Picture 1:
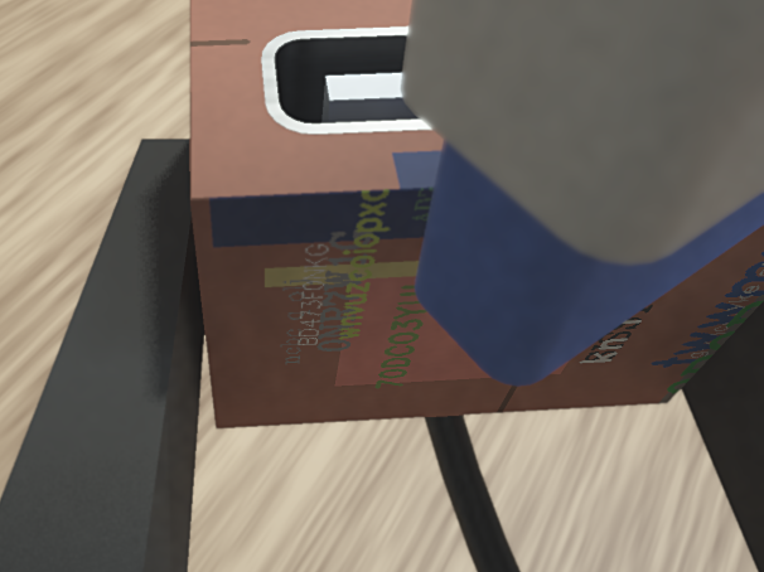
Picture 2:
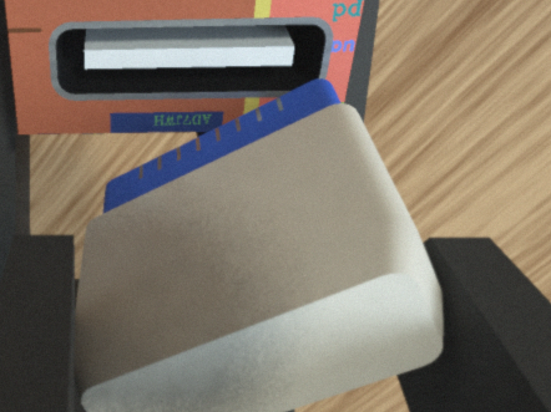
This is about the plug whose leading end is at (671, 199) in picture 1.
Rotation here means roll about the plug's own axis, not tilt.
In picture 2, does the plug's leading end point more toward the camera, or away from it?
away
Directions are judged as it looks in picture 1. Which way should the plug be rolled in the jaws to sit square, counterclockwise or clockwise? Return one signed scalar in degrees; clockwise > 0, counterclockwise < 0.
31
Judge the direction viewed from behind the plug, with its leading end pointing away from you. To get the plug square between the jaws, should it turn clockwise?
yes
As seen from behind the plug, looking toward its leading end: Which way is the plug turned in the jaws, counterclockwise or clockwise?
counterclockwise
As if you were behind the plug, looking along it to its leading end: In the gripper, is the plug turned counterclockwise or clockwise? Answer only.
counterclockwise
